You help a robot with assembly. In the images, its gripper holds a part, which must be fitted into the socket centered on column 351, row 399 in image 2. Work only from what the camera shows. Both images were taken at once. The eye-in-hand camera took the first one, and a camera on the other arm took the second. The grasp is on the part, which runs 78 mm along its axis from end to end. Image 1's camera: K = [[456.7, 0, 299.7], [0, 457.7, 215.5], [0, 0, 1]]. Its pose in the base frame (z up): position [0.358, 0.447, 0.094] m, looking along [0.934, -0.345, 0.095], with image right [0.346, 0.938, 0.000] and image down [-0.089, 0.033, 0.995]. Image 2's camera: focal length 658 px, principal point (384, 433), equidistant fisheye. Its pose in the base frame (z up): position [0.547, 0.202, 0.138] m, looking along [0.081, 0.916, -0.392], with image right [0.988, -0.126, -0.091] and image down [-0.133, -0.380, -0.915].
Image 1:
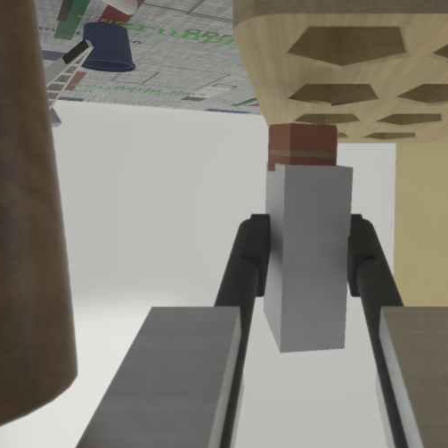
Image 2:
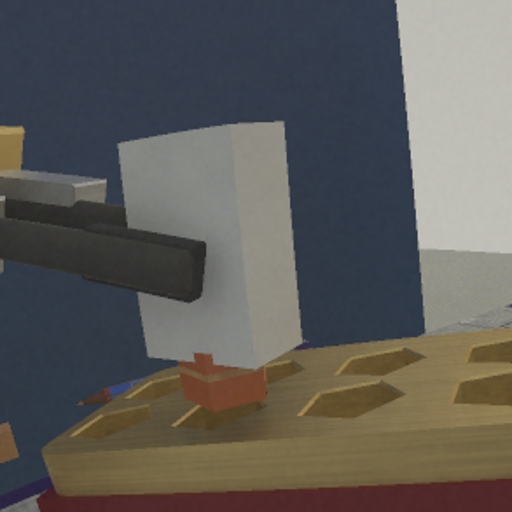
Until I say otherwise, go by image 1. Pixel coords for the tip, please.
(306, 125)
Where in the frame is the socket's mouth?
(327, 120)
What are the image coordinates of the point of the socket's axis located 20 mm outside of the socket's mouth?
(326, 165)
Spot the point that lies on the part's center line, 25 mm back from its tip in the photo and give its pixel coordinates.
(304, 193)
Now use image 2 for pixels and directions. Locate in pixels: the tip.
(229, 393)
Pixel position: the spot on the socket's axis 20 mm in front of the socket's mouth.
(338, 335)
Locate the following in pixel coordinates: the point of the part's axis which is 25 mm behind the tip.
(218, 314)
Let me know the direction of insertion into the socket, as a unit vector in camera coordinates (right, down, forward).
[0.17, 0.91, 0.37]
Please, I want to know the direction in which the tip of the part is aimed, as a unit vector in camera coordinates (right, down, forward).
[0.05, 0.90, 0.43]
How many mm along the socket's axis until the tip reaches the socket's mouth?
8.5 mm
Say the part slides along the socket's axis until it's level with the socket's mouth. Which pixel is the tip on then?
(236, 419)
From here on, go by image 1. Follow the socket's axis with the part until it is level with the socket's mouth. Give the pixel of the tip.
(306, 102)
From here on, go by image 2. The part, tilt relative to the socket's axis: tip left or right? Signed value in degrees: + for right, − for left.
-6
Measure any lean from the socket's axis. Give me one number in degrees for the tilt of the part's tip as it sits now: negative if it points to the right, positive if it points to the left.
+6°
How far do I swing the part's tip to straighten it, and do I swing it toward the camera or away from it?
5°, toward the camera
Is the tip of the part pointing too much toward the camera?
No
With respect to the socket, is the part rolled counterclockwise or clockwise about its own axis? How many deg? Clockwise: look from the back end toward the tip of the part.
13 deg clockwise
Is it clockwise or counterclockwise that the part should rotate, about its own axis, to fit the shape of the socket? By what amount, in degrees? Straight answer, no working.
13 deg counterclockwise
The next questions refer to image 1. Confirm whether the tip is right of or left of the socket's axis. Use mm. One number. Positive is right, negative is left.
-8.1
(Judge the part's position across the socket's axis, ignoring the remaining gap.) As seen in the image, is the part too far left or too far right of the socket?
Too far left
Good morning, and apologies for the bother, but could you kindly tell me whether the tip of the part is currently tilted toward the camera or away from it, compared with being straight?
Toward
